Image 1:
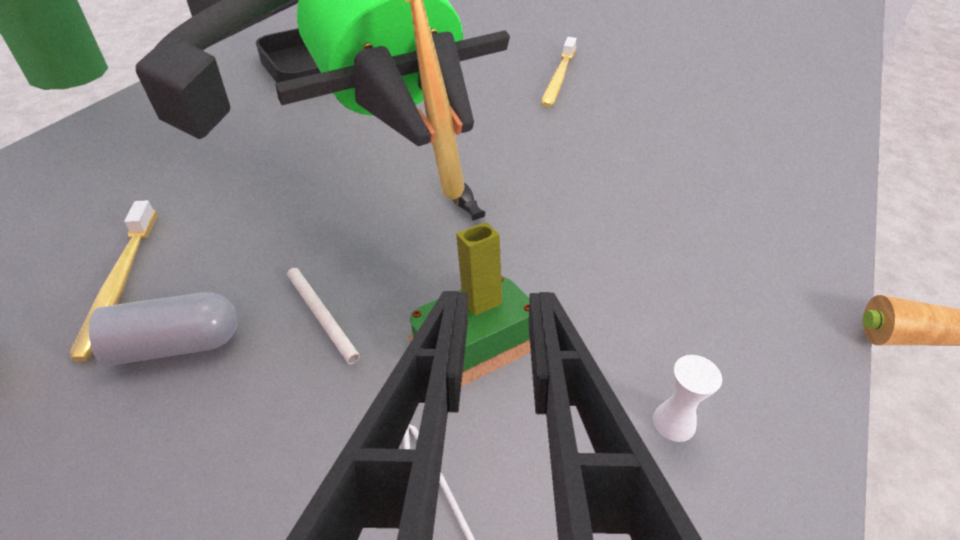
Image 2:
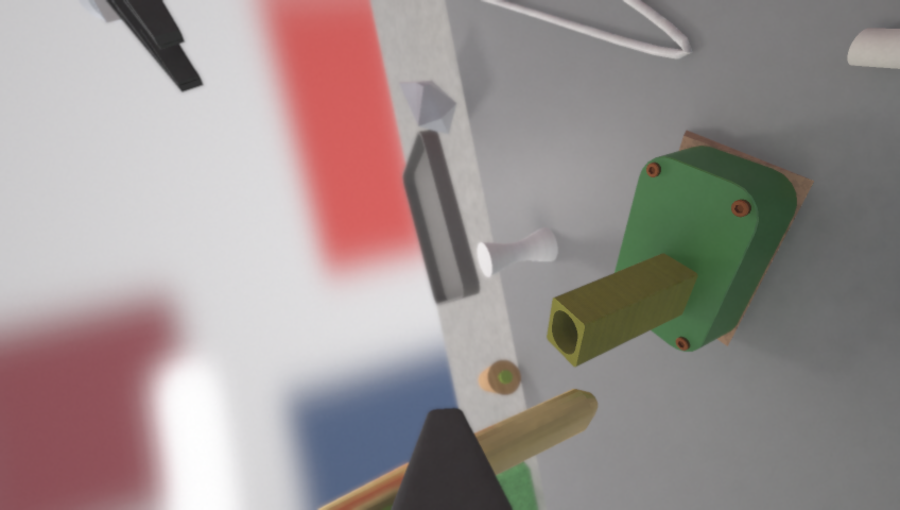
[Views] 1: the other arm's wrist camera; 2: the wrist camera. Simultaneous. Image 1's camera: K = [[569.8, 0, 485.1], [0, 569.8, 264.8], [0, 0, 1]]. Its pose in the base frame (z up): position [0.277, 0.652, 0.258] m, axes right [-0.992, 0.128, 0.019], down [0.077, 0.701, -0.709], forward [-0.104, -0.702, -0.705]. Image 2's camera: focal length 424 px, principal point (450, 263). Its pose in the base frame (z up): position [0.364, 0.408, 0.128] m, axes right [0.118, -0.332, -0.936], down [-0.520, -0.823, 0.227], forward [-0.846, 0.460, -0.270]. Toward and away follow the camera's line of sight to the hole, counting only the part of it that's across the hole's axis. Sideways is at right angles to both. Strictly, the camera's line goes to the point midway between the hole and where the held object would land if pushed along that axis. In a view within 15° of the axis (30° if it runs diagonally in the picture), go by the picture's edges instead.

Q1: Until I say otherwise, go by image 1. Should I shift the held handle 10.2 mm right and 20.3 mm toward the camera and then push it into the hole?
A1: No. Tilt the held handle's back end 5° right and 2° away from the camera, pivoting on its leading end. Then make that move, and slide it straight in.
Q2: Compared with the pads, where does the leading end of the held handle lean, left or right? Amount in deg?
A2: right, 5°
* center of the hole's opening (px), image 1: (477, 233)
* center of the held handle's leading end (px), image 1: (454, 196)
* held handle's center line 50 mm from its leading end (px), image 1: (437, 107)
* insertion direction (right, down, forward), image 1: [0.05, 0.78, 0.62]
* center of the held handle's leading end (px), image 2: (589, 404)
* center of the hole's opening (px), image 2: (564, 332)
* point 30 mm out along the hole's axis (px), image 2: (478, 371)
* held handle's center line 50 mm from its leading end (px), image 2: (407, 491)
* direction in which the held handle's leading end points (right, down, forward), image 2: [0.88, -0.22, 0.42]
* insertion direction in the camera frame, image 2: [0.88, -0.29, 0.36]
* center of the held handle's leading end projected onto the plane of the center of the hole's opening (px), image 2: (621, 387)
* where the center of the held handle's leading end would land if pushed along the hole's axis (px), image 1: (456, 213)
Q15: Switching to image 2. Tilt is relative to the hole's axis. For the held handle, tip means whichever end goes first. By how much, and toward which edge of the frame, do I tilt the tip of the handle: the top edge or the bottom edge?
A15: 3° toward the top edge
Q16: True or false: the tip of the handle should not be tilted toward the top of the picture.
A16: False
